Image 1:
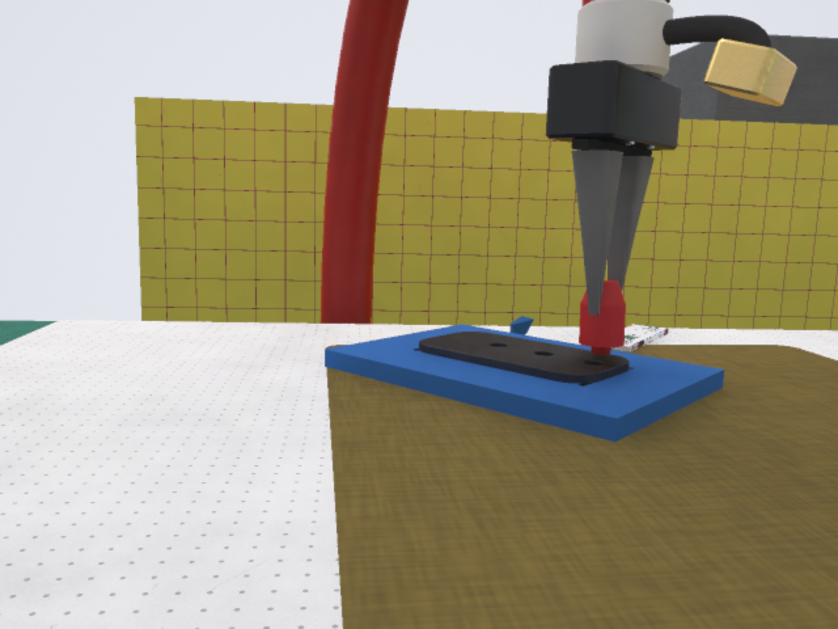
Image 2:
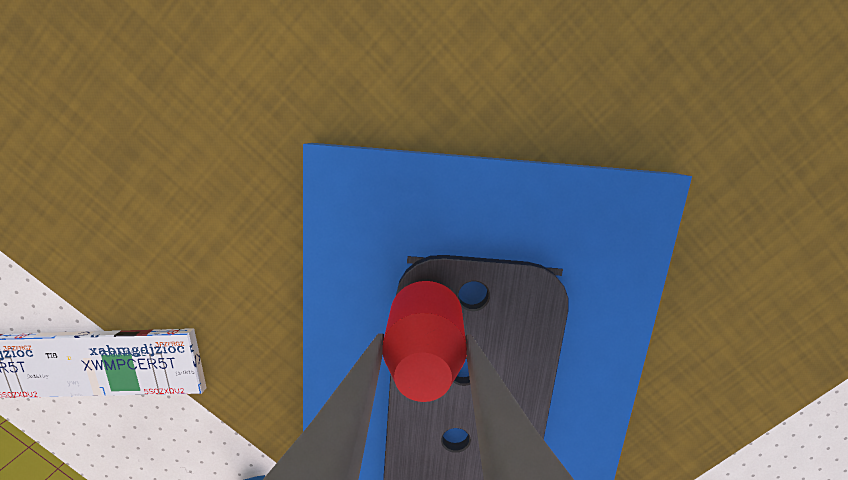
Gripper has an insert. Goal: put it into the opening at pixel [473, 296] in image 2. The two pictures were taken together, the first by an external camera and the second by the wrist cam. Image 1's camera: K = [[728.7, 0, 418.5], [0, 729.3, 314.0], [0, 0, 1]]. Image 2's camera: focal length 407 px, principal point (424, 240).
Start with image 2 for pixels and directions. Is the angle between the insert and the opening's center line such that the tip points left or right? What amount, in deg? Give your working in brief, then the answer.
Tip at (426, 307)
30 mm back along its center line: (424, 348)
If it were straight, that would be at (425, 345)
The difference has a component of 1.4 px left
At about 2.98 px/mm, that's 1.4 / 2.98 = 0.5 mm
Its back end leans asin(0.5 / 30) = 1° that way, so its tip points right
=> Right, 1 deg
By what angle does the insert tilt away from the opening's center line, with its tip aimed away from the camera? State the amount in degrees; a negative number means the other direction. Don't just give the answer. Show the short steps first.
If it were straight, the insert would be seen about 25° from end-on
It's seen about 27° from end-on
Its back end leans 27 - 25 = 2° away from the camera, so its tip points towards the camera
=> -2
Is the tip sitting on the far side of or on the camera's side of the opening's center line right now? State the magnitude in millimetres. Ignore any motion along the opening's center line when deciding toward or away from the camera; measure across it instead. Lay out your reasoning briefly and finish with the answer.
Image 2: tip at (426, 307), opening at (473, 296)
Image 1: tip at (600, 352), opening at (594, 362)
Let g be the gap along the axis, d the offset away from image 2's camera, and s the offset to the right in image 2
s ≈ -19.5 mm
In image 2 it looks -0.1 mm out along the axis: 0.41 g + 0.9 d + 0.13 s = -0.1
In image 1 it looks 6.5 mm out along the axis: 0.98 g + 0.06 d - 0.2 s = 6.5
Solving: g = 2.6 mm, d = 1.5 mm
=> Far side, 1.5 mm
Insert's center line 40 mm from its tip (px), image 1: (603, 290)
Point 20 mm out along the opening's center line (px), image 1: (596, 330)
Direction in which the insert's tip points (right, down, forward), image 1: [-0.01, 0.99, 0.13]
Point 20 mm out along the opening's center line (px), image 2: (479, 318)
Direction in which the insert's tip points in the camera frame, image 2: [0.03, -0.30, 0.95]
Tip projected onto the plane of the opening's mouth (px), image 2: (426, 304)
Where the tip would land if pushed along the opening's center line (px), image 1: (600, 356)
